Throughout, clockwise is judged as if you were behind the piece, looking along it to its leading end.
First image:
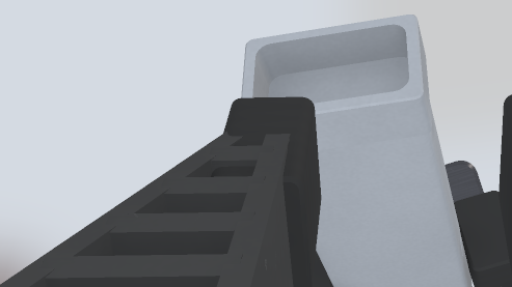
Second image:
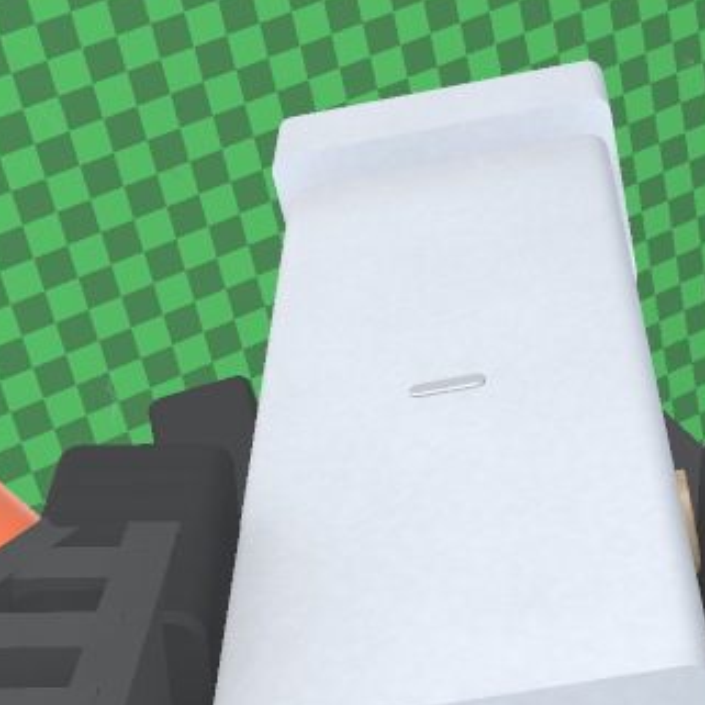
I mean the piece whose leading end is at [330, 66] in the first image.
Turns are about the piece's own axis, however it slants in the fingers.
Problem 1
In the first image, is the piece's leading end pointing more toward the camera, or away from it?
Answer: Toward
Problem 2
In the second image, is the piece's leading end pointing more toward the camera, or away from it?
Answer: Away
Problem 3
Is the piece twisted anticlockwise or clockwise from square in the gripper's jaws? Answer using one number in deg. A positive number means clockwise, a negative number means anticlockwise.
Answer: -10
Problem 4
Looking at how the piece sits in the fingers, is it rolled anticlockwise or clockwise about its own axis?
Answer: Anticlockwise
